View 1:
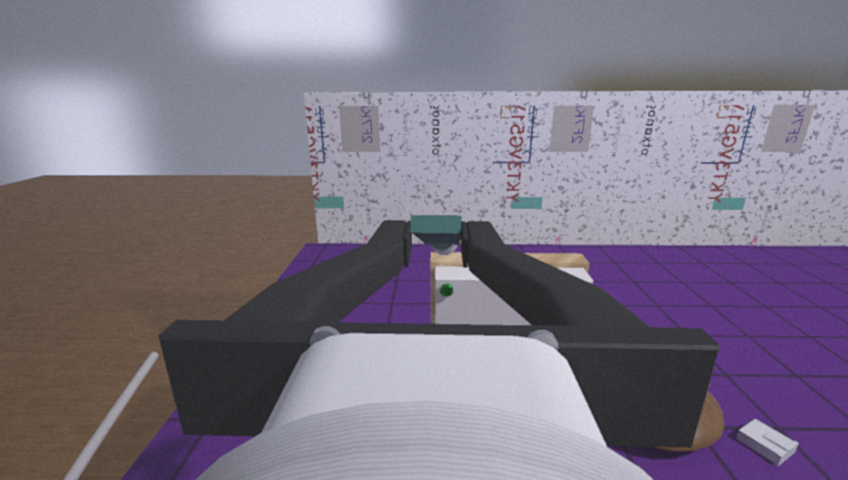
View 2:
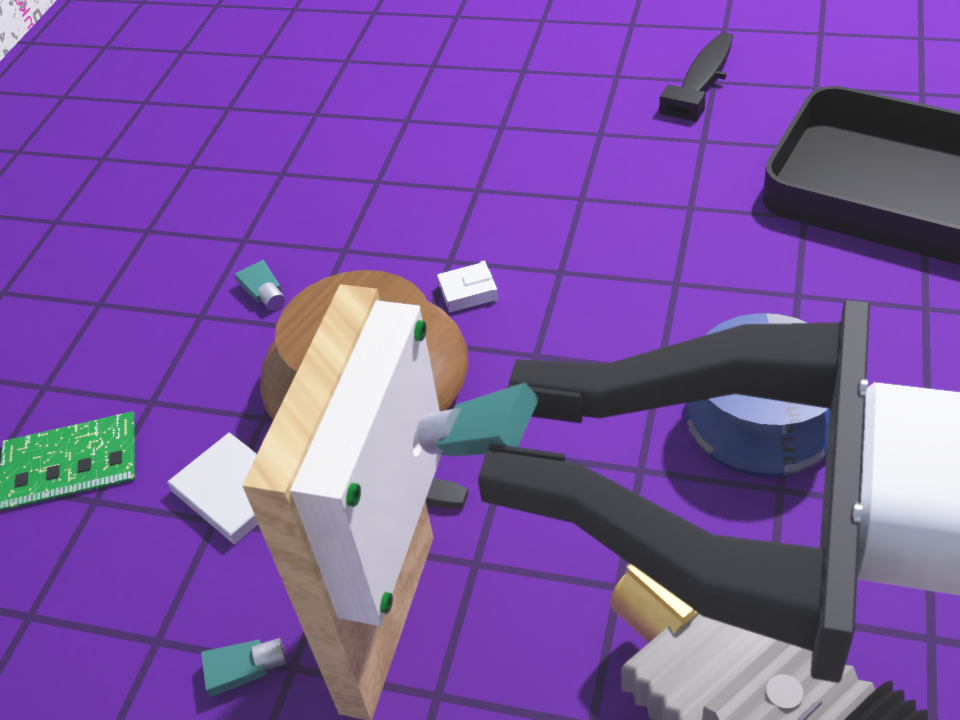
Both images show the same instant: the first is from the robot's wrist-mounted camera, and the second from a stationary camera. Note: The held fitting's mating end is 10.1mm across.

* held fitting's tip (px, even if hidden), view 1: [444, 243]
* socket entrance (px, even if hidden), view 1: [539, 353]
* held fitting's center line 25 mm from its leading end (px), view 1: [437, 227]
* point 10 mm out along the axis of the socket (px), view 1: [544, 365]
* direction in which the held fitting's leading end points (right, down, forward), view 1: [0.15, 0.22, 0.97]
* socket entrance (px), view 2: [418, 440]
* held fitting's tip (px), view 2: [430, 434]
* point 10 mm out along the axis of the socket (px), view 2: [447, 444]
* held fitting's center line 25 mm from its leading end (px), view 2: [503, 420]
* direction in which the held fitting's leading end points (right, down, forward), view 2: [-0.72, 0.18, 0.67]
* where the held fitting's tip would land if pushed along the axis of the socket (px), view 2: [323, 418]
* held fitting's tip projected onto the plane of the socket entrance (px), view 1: [443, 220]

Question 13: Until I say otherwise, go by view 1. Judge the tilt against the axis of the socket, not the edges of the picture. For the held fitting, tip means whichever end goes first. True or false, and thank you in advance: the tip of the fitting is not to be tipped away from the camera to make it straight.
True

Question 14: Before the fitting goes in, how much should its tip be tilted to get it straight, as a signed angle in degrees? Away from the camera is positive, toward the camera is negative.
-34°

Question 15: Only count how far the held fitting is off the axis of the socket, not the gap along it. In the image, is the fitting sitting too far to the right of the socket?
No

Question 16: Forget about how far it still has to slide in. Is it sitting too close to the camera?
Yes

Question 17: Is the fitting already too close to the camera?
Yes

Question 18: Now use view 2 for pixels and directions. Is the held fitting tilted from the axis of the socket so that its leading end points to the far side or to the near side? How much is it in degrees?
far side, 31 deg

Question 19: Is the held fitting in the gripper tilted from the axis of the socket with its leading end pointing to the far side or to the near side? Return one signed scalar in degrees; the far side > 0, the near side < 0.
31
